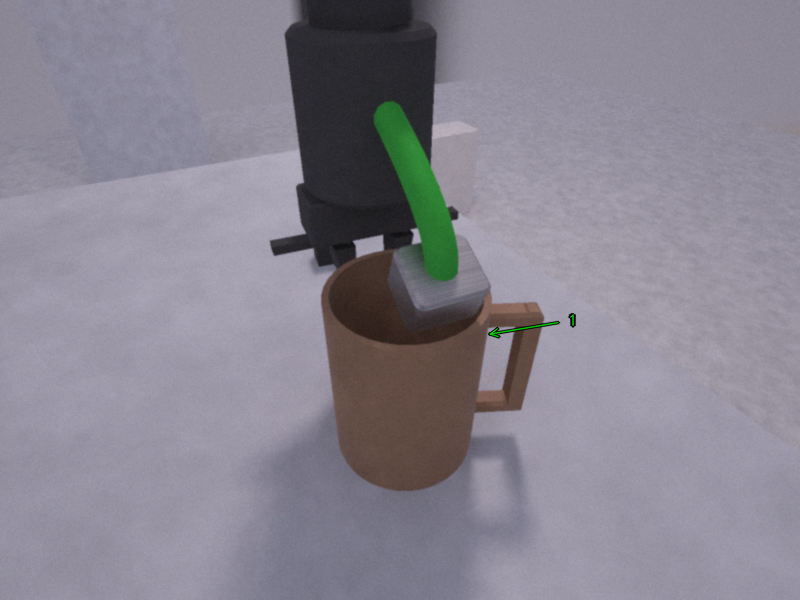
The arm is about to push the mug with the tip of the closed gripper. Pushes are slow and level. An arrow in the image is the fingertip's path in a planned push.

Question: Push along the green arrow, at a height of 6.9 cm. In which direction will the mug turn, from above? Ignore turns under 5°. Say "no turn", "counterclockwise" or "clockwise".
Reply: no turn
